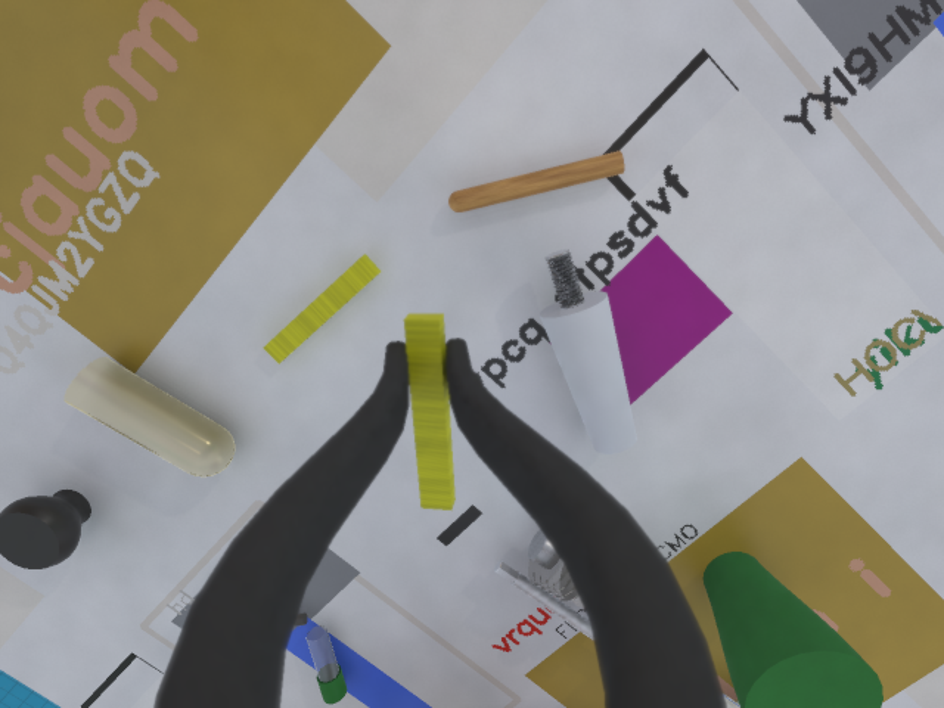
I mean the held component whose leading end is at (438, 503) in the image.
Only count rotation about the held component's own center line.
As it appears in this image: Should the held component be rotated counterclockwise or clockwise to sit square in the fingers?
counterclockwise
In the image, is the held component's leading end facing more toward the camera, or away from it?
away
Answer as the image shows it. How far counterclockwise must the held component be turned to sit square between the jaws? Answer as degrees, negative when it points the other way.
15
